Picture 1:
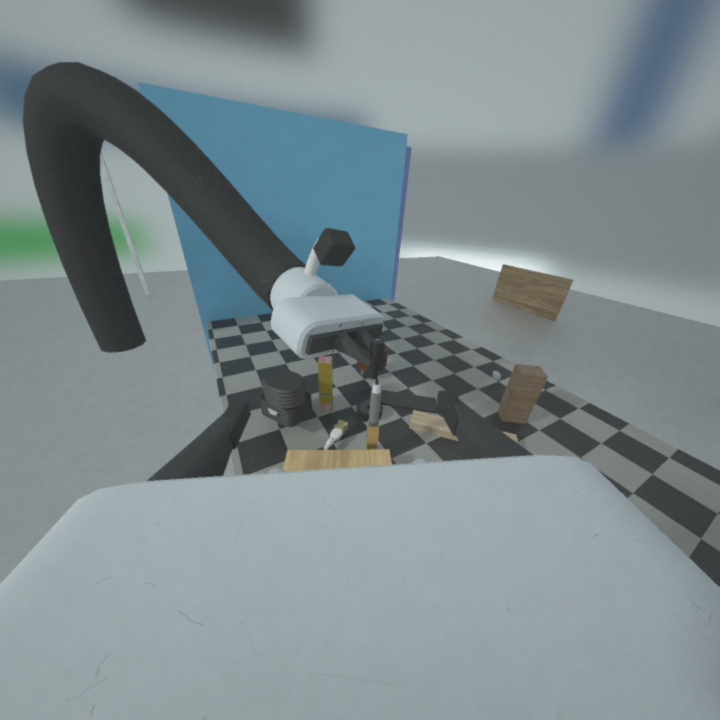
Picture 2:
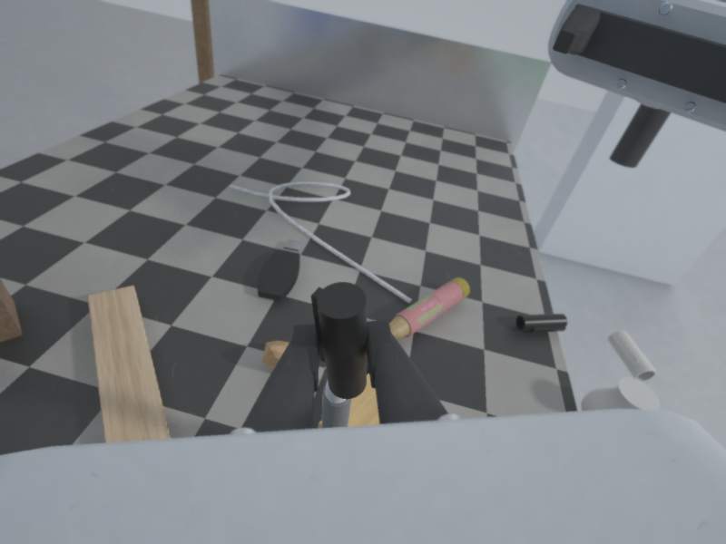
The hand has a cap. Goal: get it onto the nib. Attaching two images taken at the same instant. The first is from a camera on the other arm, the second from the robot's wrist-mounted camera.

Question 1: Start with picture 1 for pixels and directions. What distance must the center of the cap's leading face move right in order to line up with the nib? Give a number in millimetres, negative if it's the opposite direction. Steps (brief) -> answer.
Leading end at [371, 377], nib at [377, 379]
Gap along the axis ≈ 1.3 mm
Pushed straight on, it lands at [371, 378]
Its miss has a component of 5.4 px left
Scale that way ≈ 0.93 px/mm
Offset = 5.4 / 0.93 = 5.8 mm
Answer: 5.8

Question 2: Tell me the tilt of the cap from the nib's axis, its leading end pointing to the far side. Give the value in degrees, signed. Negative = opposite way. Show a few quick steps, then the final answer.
If it were straight, the cap would be seen about 63° from end-on
It's seen about 66° from end-on
Its tail end leans 66 - 63 = 3° to the far side, so its leading end points to the near side
Answer: -3

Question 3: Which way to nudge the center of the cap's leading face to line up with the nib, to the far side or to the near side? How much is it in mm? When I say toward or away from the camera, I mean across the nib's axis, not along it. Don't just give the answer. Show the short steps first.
Picture 1: leading end at [371, 377], nib at [377, 379]
Picture 2: leading end at [347, 381], nib at [339, 369]
Let g be the gap along the axis, d the offset away from picture 1's camera, and s the offset to the right in picture 1
s ≈ -5.7 mm
In picture 1 it looks 1.8 mm out along the axis: 0.88 g + 0.47 d + 0.01 s = 1.8
In picture 2 it looks -3.6 mm out along the axis: 0.52 g - 0.6 d + 0.61 s = -3.6
Solving: g = 1.4 mm, d = 1.4 mm
Answer: 1.4 mm to the near side
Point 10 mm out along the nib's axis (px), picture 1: [377, 370]
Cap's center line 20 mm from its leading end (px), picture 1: [374, 359]
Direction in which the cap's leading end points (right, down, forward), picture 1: [-0.12, 0.93, 0.35]
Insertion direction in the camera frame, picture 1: [-0.05, 0.91, 0.41]
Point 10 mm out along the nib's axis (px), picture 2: [340, 352]
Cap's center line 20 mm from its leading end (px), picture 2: [344, 345]
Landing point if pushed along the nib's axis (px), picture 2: [347, 383]
